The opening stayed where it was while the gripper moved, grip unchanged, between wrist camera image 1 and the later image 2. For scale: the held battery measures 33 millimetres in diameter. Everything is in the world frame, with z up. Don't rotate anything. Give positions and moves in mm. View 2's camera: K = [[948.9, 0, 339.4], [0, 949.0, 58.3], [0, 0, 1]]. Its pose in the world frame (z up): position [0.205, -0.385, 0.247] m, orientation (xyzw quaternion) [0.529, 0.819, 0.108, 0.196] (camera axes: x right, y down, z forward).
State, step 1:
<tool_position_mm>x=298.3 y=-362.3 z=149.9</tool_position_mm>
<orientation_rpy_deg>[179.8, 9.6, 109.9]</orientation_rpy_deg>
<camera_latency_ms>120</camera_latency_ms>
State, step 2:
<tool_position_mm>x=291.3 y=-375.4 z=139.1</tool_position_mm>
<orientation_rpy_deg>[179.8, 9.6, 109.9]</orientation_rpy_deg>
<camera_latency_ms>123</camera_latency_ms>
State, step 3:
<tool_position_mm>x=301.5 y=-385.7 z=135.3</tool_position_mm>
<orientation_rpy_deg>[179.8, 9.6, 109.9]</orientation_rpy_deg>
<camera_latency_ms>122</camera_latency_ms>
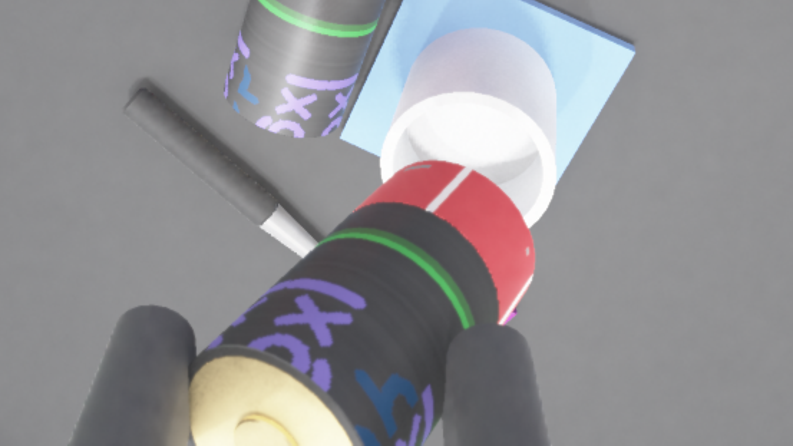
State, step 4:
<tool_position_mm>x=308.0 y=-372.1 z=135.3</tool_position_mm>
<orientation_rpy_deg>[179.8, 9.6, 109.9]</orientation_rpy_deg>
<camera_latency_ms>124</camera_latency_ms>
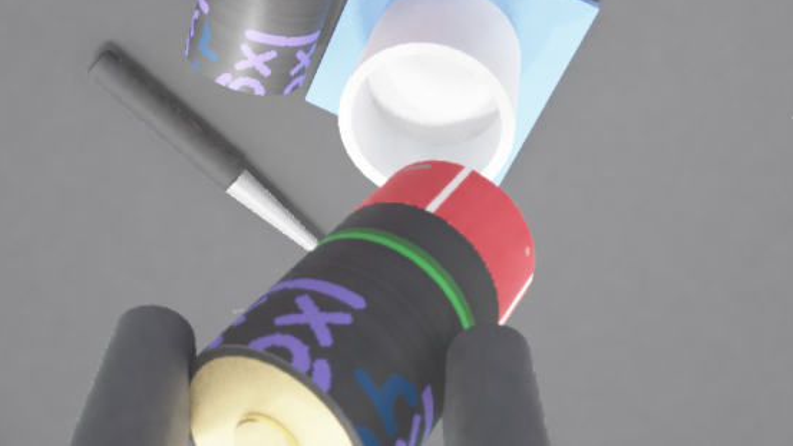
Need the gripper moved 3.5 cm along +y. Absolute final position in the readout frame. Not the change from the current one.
x=308.0 y=-337.1 z=135.3
